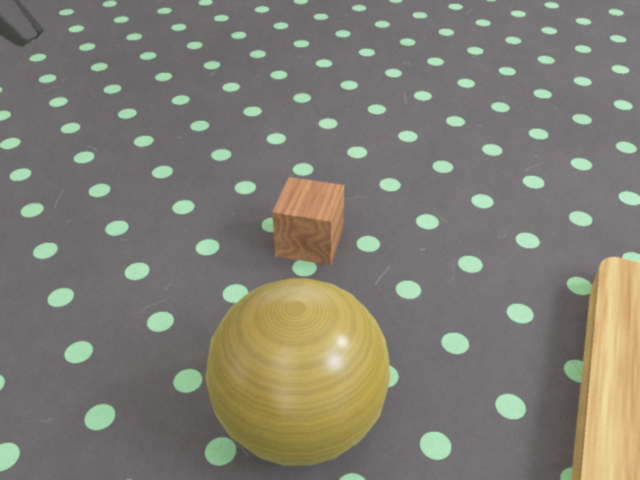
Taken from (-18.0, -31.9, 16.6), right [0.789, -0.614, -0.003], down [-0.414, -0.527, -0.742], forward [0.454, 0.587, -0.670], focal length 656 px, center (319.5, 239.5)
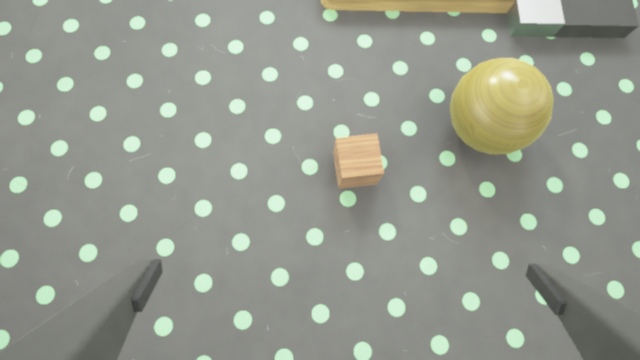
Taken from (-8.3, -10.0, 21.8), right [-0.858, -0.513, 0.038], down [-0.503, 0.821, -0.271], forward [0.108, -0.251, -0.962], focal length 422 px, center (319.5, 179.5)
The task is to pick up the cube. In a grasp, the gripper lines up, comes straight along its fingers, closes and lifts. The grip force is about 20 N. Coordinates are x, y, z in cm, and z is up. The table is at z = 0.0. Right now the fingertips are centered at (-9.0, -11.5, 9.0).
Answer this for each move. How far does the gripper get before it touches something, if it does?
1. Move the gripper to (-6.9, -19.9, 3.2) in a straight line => About 8.8 cm
